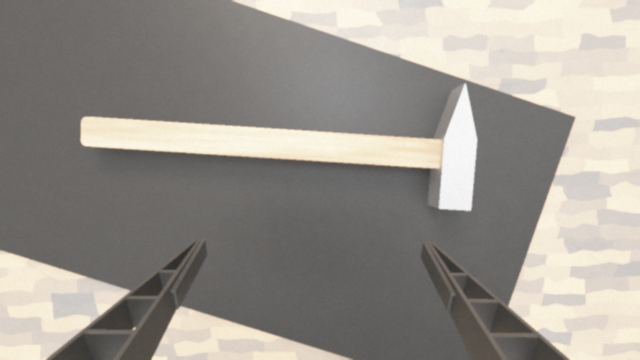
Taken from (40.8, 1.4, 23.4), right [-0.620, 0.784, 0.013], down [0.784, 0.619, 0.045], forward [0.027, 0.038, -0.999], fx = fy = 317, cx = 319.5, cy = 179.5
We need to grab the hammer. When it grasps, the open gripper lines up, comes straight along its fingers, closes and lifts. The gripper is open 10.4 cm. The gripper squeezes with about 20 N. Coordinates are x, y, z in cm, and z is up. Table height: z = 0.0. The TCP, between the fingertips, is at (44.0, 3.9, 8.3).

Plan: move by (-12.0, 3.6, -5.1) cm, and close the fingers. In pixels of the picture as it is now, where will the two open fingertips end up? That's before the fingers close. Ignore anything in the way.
(394, 115) and (555, 118)

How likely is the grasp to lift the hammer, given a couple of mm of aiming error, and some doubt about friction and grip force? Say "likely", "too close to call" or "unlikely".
unlikely
